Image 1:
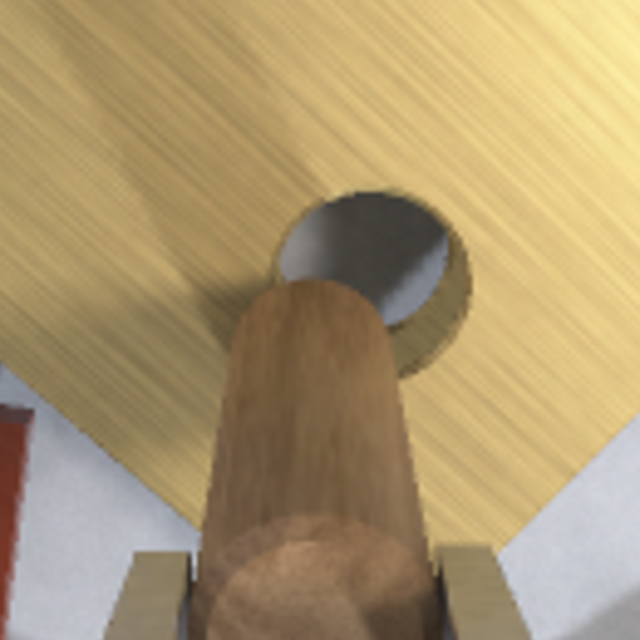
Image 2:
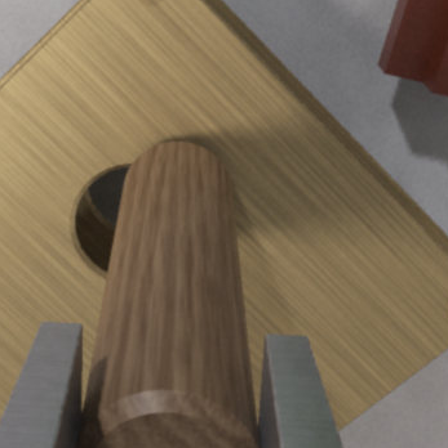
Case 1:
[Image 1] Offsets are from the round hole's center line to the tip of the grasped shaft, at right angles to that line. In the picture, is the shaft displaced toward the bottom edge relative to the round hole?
Yes
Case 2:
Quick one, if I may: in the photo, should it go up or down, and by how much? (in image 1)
Up, 9 mm
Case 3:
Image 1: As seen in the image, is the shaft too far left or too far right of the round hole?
Too far left
